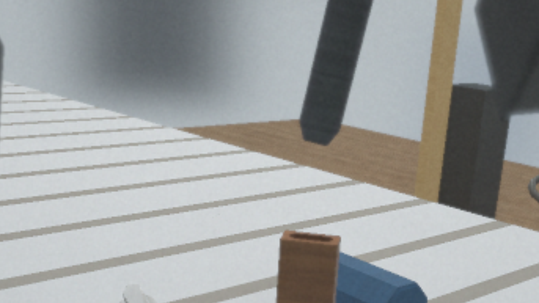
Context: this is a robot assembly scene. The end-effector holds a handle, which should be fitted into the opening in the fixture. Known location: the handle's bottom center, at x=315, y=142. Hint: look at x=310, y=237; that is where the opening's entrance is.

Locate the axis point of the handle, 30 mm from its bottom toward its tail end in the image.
x=348, y=7

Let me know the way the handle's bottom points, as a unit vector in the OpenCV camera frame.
[-0.23, 0.92, 0.32]

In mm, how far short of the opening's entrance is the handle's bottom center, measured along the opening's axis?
25.3 mm

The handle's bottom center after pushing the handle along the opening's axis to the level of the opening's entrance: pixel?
x=307, y=248

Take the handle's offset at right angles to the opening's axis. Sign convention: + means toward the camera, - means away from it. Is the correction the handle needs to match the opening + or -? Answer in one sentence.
The correction is -.

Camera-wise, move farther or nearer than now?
Farther

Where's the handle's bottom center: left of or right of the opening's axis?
Left

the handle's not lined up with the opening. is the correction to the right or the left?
to the right

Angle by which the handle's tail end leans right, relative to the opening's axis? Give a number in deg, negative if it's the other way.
9.5

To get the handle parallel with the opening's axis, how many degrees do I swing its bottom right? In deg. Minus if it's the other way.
9.5

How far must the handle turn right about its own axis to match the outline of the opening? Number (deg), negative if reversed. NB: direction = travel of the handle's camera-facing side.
-2.2
